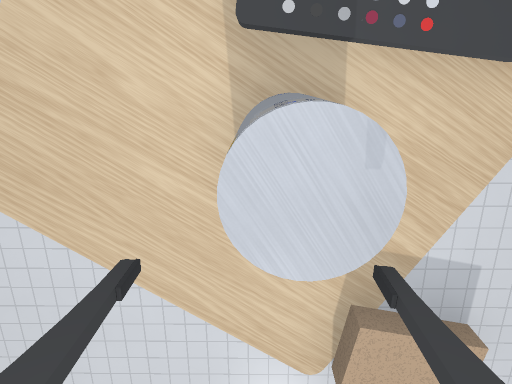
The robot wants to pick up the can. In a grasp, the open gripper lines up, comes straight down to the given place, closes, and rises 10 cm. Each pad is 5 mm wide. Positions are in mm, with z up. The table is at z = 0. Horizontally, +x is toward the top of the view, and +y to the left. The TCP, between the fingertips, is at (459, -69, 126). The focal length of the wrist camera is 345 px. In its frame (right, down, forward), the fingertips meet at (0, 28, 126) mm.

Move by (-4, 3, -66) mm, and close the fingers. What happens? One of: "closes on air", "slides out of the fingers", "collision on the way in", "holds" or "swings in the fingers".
collision on the way in
